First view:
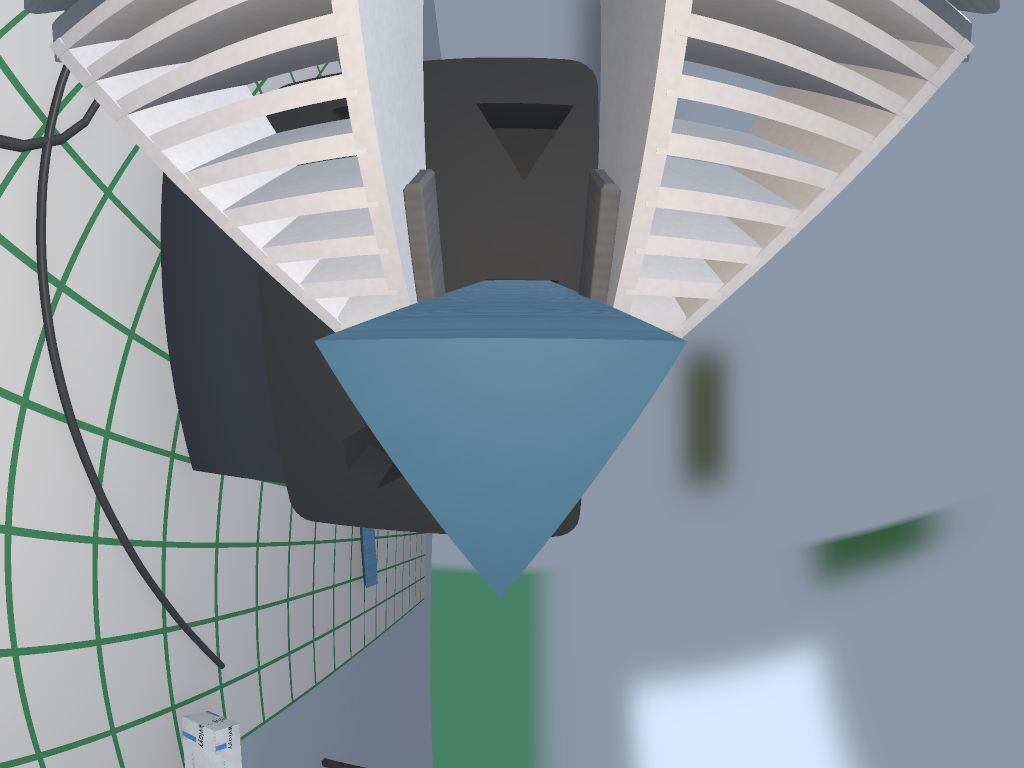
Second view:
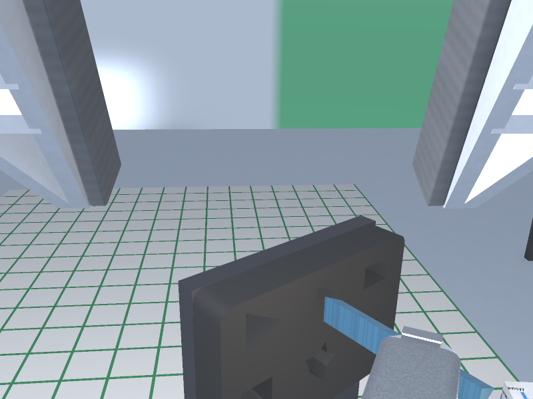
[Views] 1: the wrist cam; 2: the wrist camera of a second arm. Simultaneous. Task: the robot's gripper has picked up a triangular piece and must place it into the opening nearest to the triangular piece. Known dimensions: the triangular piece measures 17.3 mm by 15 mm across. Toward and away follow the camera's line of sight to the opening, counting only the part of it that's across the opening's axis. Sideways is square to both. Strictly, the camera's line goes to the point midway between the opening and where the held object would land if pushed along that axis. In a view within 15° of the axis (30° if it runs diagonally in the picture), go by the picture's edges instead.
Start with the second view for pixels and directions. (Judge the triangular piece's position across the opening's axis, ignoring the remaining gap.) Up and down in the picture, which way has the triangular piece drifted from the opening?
Down
